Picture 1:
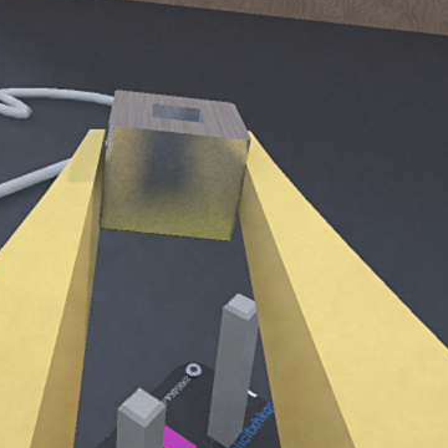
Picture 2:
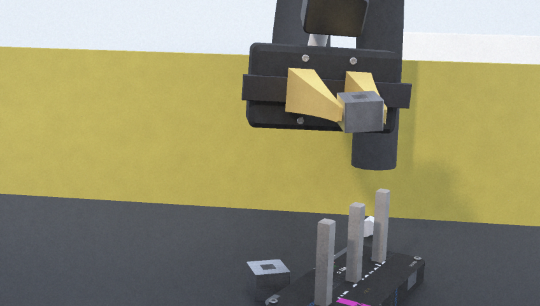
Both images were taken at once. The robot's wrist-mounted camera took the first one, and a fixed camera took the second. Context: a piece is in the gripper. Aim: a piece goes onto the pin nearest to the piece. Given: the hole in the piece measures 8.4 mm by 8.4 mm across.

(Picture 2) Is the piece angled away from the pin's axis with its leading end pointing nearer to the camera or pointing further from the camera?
Further

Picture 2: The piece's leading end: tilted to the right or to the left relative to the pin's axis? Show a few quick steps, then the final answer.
Leading end at x=359, y=126
10 mm back along its center line: x=359, y=109
If it were straight, that would be at x=360, y=108
The difference has a component of 0.6 px to the left
At about 1.79 px/mm, that's 0.6 / 1.79 = 0.3 mm
Its top leans asin(0.3 / 10) = 2° that way, so its leading end points to the right
So: Right

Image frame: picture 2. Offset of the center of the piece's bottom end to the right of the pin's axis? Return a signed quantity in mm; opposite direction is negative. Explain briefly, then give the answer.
Leading end at x=359, y=126, pin at x=357, y=203
Gap along the axis ≈ 46.1 mm
Pushed straight on, it lands at x=355, y=204
Its miss has a component of 2.5 px to the left
Scale that way ≈ 1.73 px/mm
Offset = 2.5 / 1.73 = 1.4 mm
So: -1.4

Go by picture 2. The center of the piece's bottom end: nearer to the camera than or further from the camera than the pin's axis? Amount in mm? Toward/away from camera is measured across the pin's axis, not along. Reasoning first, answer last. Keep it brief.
Picture 2: leading end at x=359, y=126, pin at x=357, y=203
Picture 1: leading end at x=164, y=207, pin at x=142, y=403
Let g be the gap along the axis, d the offset away from picture 2's camera, and s the offset to the right in picture 2
s ≈ -1.4 mm
In picture 2 it looks 43.7 mm out along the axis: 0.96 g + 0.27 d = 43.7
In picture 1 it looks 32.1 mm out along the axis: 0.65 g - 0.74 d + 0.17 s = 32.1
Solving: g = 46.4 mm, d = -3.0 mm
So: Nearer, 3.0 mm
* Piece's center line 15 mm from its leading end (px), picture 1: x=175, y=126
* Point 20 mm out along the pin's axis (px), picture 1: x=146, y=329
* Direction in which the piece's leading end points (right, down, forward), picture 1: [-0.12, 0.94, 0.32]
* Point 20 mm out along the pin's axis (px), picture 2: x=359, y=170
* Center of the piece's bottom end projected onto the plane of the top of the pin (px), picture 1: x=152, y=394
